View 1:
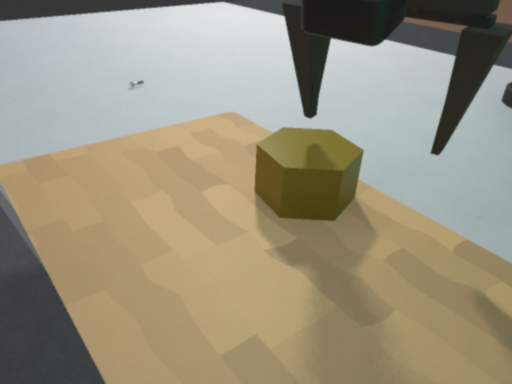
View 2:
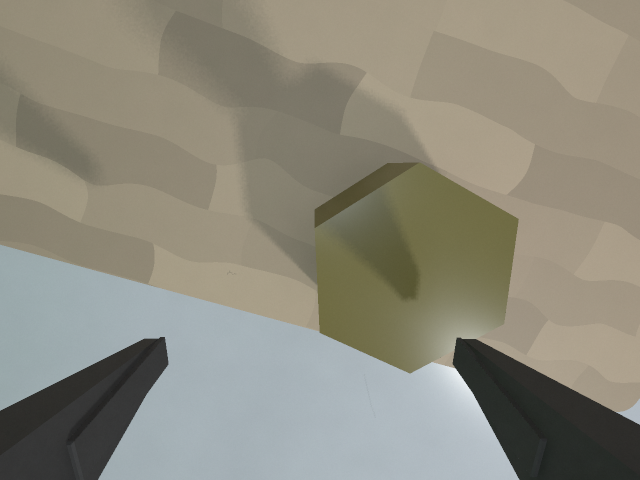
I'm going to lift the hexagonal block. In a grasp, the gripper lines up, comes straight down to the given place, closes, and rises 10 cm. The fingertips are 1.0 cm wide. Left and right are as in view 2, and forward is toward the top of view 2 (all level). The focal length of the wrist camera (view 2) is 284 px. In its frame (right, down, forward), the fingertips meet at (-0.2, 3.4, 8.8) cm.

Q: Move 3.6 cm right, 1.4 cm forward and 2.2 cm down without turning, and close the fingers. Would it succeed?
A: Yes.

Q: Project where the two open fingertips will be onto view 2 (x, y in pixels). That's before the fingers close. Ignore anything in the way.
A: (289, 278) and (524, 280)
